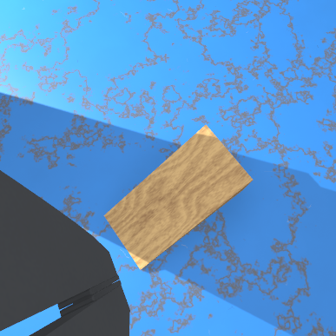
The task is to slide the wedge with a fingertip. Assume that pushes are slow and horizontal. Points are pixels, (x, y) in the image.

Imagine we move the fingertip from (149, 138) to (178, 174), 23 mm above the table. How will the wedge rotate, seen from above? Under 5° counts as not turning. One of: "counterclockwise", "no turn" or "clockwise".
no turn
